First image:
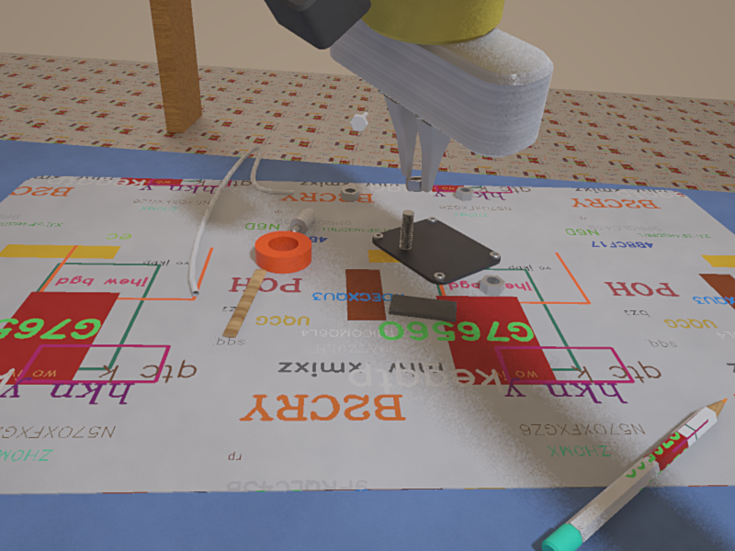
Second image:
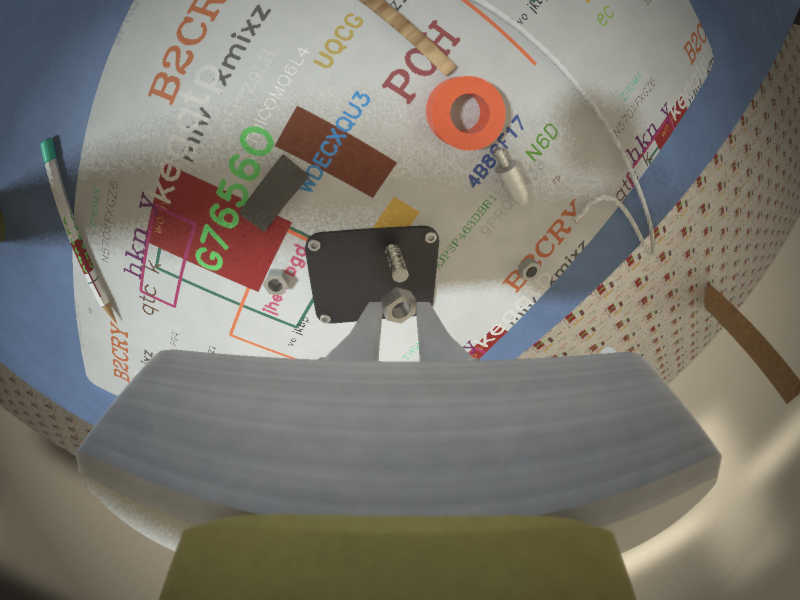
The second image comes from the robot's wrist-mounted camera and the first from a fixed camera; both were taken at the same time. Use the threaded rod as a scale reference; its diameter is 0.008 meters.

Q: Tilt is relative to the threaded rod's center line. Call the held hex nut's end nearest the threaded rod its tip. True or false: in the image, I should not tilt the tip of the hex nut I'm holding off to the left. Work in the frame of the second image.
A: True

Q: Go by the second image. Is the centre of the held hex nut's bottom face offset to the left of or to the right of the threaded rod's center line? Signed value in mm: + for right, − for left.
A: -5.1

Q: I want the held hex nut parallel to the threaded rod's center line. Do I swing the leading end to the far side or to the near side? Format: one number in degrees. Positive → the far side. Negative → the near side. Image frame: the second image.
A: 4

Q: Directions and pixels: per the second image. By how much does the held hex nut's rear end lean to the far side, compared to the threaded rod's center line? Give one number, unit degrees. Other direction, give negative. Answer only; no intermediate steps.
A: 4
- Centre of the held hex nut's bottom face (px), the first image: (417, 189)
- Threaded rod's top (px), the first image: (408, 212)
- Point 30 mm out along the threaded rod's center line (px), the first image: (412, 168)
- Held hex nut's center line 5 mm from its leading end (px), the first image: (416, 181)
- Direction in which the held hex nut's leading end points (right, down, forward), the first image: [0.05, 0.93, 0.38]
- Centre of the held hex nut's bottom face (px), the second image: (395, 300)
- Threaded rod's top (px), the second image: (400, 275)
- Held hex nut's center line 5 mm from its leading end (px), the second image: (400, 307)
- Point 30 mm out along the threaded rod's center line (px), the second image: (413, 316)
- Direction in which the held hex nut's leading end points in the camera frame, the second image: [-0.35, -0.59, 0.73]
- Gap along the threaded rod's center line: 17.7 mm
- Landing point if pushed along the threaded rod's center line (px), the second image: (390, 278)
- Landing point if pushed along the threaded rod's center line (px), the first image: (414, 214)

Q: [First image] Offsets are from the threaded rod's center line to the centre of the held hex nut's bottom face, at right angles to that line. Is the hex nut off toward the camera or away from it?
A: toward

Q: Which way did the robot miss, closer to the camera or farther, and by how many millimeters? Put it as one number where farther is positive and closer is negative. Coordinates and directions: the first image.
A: -3.0 mm
